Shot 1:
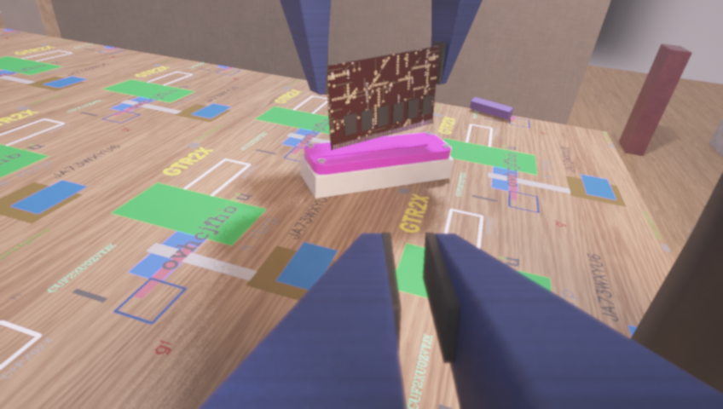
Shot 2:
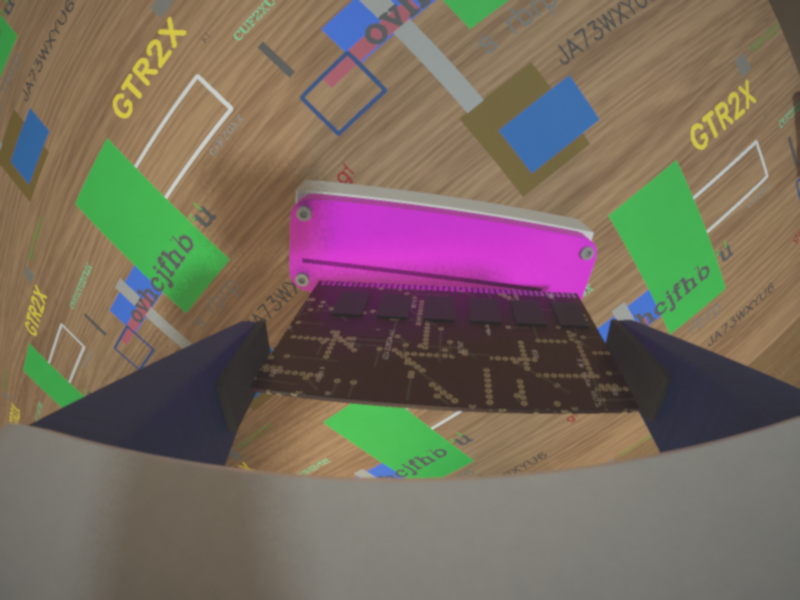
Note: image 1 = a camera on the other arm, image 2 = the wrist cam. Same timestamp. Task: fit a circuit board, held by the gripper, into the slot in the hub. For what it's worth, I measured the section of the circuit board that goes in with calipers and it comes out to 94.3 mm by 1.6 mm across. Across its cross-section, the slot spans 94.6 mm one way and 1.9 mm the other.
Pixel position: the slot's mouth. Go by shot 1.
(375, 150)

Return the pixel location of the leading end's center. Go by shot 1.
(384, 136)

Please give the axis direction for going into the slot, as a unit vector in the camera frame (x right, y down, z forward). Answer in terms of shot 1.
[-0.08, 0.84, 0.53]

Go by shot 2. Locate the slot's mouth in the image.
(425, 275)

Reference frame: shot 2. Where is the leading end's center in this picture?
(448, 288)

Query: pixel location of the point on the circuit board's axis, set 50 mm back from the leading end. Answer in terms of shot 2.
(447, 377)

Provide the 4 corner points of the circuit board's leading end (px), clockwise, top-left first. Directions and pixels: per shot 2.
(325, 280), (570, 292), (570, 296), (326, 284)

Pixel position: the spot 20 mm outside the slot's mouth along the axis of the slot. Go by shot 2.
(427, 301)

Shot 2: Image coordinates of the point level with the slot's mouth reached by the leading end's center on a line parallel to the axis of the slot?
(446, 274)

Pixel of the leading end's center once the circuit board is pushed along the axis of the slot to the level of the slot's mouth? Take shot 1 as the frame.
(383, 149)

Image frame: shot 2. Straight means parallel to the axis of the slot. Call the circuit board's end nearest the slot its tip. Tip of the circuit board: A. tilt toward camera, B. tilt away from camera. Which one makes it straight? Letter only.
A

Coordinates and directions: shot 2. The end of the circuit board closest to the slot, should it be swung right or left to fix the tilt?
It should be swung left.

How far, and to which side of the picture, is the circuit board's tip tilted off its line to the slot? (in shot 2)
5° to the right

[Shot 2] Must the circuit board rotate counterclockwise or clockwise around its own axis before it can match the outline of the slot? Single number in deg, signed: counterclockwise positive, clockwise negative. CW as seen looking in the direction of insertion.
-7

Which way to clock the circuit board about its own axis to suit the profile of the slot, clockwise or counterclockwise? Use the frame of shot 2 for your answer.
clockwise

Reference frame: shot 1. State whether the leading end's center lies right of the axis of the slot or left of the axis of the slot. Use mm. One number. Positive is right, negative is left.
6

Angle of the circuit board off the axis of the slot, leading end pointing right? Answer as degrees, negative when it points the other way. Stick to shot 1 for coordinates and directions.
5

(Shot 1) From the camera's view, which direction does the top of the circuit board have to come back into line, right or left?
Right
